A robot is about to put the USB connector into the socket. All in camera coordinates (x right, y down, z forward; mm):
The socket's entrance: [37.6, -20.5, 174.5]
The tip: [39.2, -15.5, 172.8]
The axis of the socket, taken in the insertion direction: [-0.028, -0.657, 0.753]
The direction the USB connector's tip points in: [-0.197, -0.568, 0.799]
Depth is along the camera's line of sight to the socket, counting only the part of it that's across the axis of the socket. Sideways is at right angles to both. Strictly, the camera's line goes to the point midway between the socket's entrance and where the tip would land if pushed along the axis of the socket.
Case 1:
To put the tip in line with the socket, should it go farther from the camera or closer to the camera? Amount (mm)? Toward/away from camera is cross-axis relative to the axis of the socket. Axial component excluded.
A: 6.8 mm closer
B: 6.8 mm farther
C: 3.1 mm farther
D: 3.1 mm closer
D

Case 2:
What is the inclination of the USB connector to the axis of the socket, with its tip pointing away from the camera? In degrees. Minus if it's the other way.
1

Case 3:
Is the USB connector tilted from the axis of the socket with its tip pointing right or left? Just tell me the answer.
Left

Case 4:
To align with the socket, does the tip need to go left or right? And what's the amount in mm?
0.4 mm left
